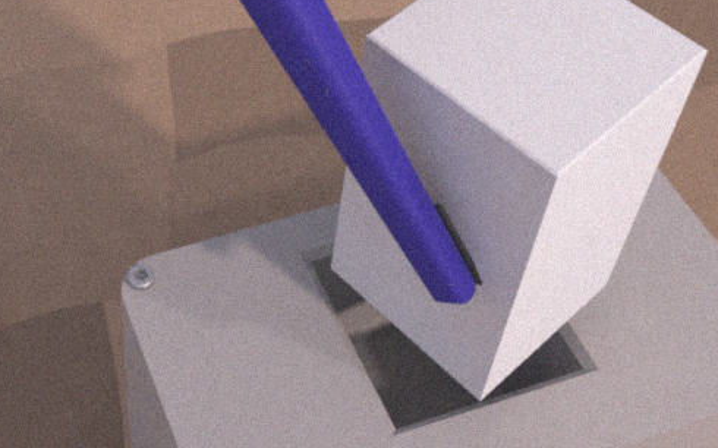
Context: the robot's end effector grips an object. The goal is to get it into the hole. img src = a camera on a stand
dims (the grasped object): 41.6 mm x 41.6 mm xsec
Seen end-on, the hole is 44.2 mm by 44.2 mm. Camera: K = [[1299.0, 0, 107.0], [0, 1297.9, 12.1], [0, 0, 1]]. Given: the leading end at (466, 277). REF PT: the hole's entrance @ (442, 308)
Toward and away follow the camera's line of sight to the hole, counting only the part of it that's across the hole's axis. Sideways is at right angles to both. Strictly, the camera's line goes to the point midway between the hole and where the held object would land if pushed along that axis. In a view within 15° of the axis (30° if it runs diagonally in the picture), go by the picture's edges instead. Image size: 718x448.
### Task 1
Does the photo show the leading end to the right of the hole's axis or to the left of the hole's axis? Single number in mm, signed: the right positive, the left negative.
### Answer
3.2
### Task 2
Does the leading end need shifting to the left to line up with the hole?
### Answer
yes
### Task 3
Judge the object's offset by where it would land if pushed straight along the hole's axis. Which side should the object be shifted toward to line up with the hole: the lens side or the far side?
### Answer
the lens side
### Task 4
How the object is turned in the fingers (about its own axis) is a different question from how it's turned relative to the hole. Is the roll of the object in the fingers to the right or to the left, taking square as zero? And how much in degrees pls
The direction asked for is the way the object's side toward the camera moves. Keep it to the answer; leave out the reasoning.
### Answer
16° left
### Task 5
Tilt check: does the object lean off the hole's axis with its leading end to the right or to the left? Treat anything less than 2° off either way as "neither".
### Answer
neither
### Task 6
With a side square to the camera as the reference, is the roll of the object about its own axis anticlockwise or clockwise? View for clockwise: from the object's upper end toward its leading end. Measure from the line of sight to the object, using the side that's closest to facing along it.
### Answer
clockwise
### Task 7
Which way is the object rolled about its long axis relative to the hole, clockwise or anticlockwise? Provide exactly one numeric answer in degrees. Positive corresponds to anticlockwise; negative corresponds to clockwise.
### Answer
22
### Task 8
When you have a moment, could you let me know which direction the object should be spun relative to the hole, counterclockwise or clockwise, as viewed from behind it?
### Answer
Clockwise
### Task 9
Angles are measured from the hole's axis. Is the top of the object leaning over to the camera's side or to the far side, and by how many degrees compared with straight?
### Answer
To the camera's side, 2 degrees.
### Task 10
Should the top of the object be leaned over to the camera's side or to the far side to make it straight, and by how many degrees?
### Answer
To the far side, 2 degrees.
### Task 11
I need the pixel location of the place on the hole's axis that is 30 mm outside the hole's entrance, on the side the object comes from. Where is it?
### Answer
(463, 227)
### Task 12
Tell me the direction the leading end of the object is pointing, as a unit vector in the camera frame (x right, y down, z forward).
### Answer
[0.04, 0.69, 0.72]
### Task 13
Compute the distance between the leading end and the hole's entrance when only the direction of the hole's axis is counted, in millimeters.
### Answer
8.2
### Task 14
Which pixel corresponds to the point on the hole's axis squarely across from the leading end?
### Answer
(448, 287)
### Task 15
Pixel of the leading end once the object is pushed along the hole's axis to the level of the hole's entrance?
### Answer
(460, 298)
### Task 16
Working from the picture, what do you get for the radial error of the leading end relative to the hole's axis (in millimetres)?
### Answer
5.1
